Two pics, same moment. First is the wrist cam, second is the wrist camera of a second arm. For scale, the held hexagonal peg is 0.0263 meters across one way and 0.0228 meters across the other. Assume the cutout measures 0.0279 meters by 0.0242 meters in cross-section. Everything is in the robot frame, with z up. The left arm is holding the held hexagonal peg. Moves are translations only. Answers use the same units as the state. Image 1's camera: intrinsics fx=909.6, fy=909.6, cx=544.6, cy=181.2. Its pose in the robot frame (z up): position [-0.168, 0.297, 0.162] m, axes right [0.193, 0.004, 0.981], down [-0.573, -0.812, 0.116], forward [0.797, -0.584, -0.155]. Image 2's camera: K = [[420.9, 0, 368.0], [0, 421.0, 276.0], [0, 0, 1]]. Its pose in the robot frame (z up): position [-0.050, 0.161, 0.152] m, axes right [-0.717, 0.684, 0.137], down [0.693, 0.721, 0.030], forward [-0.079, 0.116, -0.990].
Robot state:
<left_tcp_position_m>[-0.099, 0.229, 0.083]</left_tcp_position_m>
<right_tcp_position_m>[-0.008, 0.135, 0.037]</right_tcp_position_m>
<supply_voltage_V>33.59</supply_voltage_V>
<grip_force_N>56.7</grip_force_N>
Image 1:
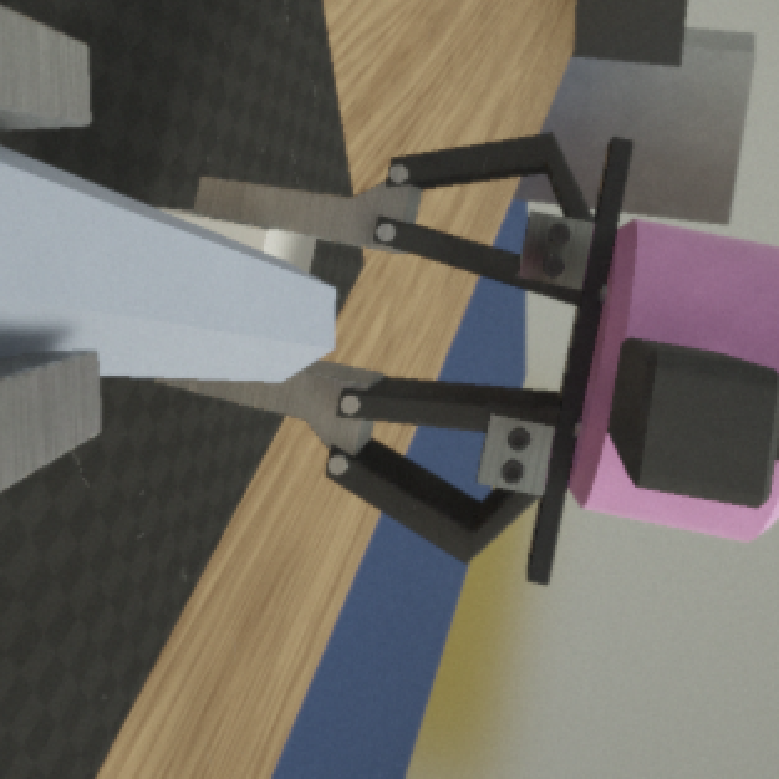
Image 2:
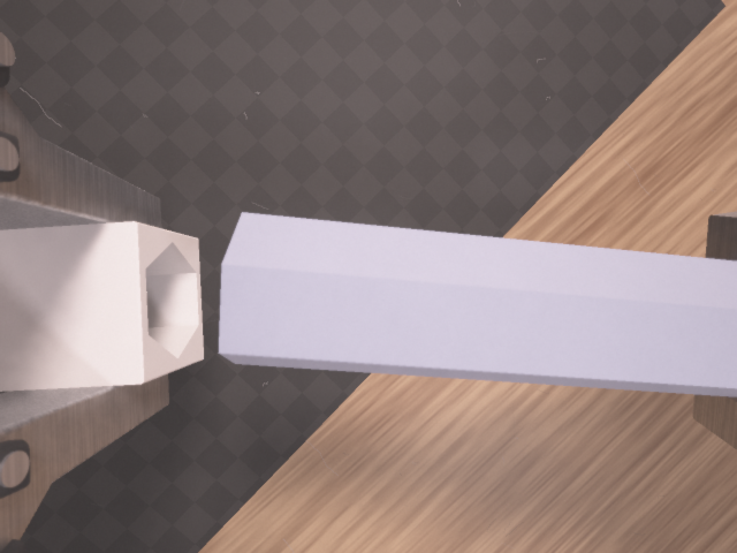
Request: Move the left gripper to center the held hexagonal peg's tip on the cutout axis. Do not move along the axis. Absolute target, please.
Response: [-0.101, 0.234, 0.054]
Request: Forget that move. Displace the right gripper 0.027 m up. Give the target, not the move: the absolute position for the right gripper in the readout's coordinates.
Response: [-0.008, 0.135, 0.064]
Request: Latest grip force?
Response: 56.7 N
